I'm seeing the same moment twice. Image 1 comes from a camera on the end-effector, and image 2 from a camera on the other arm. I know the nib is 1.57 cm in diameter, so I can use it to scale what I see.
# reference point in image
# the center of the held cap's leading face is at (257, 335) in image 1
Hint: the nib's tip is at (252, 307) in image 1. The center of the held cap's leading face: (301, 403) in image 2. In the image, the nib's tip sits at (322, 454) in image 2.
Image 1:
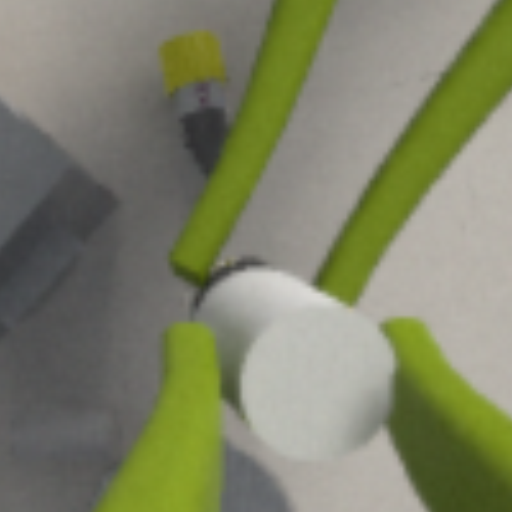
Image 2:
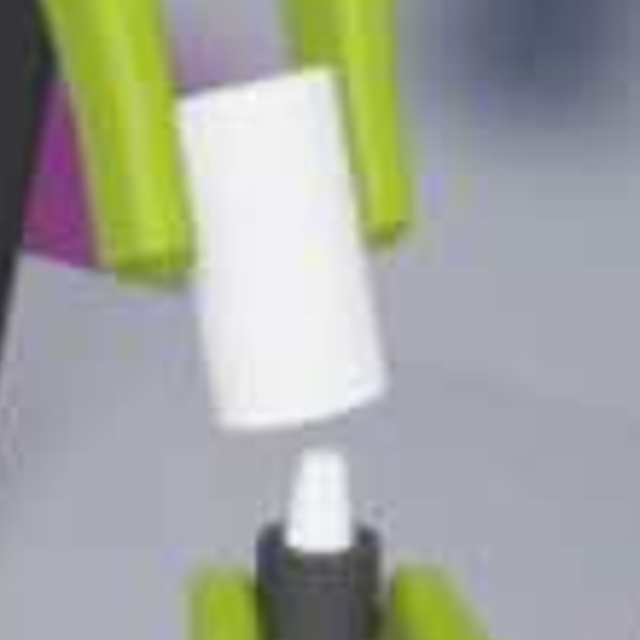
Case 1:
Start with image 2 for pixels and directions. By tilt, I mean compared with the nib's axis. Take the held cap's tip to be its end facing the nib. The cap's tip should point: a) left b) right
a
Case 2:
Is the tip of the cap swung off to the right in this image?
Yes.
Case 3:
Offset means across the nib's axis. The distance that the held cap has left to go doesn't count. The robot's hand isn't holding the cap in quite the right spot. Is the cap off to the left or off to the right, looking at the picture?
It's off to the left.
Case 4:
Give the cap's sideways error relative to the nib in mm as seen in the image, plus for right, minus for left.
-2.5 mm
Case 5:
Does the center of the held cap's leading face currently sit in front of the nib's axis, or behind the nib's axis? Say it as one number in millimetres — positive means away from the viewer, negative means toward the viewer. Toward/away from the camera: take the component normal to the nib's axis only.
3.2
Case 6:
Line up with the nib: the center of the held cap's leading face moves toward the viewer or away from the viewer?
Toward
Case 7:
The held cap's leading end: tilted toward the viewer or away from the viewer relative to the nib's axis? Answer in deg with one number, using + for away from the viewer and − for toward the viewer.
-3.3
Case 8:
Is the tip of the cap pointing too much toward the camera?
Yes
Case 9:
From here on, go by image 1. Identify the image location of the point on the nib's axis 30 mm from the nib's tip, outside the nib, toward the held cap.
(269, 303)
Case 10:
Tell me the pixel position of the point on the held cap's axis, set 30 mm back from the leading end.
(310, 376)
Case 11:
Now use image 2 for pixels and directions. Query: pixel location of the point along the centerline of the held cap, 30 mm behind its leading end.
(249, 130)
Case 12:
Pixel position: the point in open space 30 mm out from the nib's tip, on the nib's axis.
(332, 177)
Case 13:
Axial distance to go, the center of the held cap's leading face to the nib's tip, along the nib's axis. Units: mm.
4.9 mm
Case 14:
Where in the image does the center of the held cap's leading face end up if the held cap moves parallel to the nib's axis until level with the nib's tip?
(300, 445)
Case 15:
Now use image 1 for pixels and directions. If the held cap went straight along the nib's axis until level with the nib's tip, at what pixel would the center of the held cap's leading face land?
(254, 335)
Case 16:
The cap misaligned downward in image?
Yes
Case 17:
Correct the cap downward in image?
No
